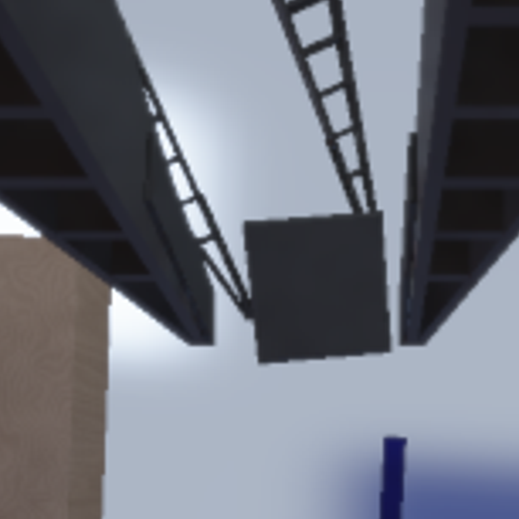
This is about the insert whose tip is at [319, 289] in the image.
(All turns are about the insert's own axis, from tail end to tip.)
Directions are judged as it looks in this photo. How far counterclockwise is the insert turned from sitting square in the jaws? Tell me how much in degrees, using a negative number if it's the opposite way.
-18
